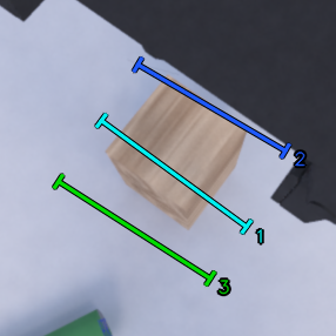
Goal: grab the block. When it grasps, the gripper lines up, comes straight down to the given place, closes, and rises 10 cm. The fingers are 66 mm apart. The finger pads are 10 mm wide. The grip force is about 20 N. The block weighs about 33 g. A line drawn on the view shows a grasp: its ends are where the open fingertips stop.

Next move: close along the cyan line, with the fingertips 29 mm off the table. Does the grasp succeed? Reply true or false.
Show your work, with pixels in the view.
Open fingertips: [101, 120] and [246, 226]
Way in: clear.
The fingers overlap it by 20 mm from their tips.
Width at the pads: 32 mm
Once gripped, the pads press on it head-on.
Weight: about 33 g
Center of mass: [179, 160], 6 mm horizontally from the middle of where it's gripped
The pads can hold that.
Answer: true
